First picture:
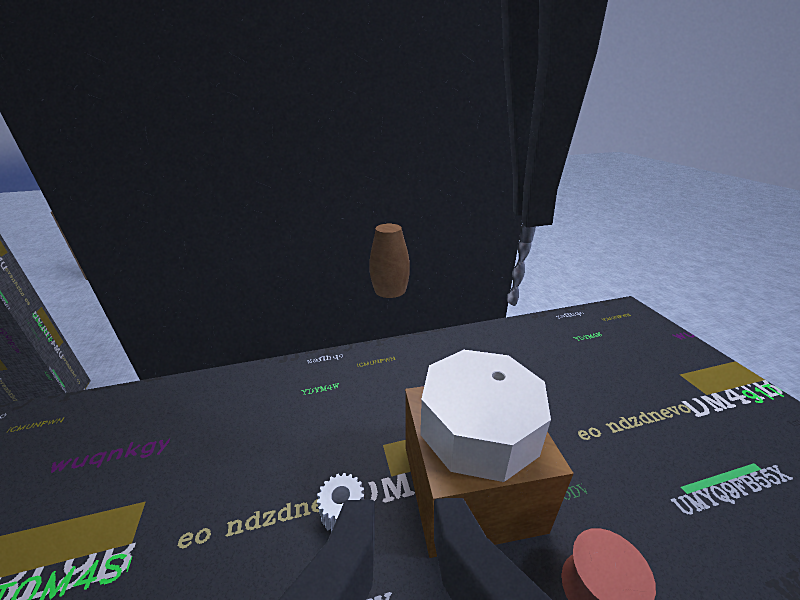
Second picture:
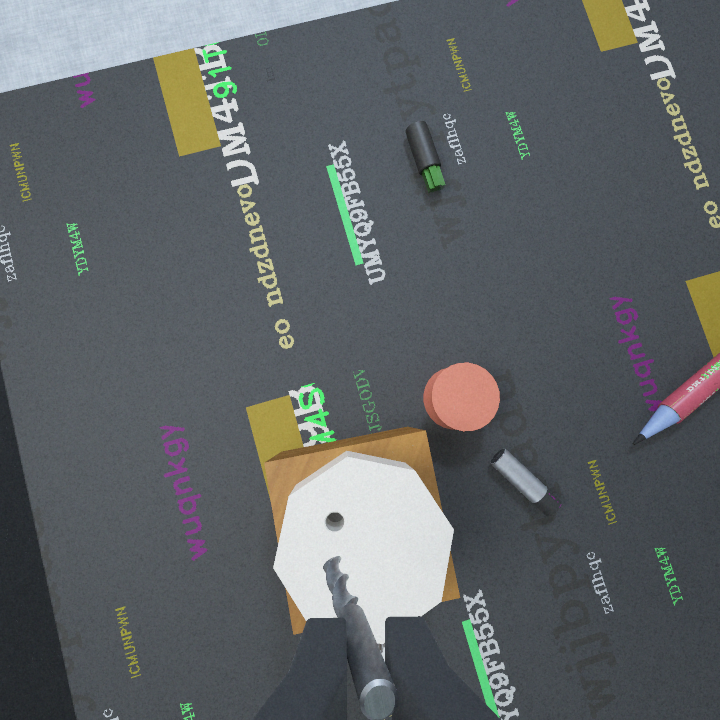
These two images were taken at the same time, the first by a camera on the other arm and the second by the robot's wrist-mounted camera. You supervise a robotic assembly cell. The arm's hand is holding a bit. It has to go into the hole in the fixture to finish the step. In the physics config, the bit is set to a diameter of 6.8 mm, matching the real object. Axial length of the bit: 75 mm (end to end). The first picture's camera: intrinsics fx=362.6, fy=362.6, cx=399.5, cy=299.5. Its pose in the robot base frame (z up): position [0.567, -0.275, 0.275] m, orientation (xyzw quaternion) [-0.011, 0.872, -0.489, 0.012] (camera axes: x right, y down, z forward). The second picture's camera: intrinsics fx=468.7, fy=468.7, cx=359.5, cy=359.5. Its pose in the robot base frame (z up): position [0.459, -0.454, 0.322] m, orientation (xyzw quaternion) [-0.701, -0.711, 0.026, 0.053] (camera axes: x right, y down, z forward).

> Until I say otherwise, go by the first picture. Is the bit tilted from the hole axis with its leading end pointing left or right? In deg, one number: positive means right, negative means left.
-2
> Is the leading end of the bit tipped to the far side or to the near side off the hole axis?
far side
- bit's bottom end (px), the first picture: [511, 302]
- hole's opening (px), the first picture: [498, 375]
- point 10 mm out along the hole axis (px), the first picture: [500, 364]
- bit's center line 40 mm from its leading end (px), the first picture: [525, 242]
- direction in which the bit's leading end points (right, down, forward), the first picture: [0.02, 0.78, 0.63]
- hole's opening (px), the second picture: [334, 522]
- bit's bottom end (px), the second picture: [332, 562]
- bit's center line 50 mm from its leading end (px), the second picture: [356, 634]
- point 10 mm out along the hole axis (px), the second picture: [334, 527]
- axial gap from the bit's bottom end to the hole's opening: 57.4 mm
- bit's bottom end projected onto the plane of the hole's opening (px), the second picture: [334, 522]
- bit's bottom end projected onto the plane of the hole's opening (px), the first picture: [498, 375]
